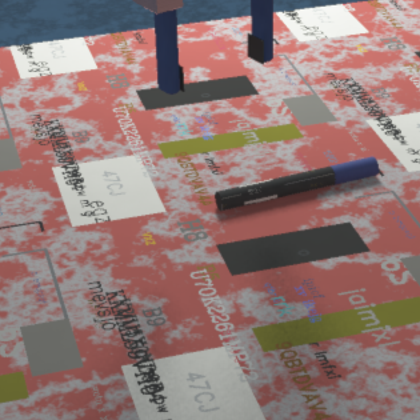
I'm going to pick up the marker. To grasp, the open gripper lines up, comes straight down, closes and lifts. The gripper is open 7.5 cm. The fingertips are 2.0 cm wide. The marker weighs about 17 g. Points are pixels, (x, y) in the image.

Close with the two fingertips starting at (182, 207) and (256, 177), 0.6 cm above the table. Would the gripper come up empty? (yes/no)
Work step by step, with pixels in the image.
Way in: clear.
The fingers overlap it by 0.9 cm from their tips.
They meet a corner or a slope.
That's too steep for friction to hold.
Answer: yes
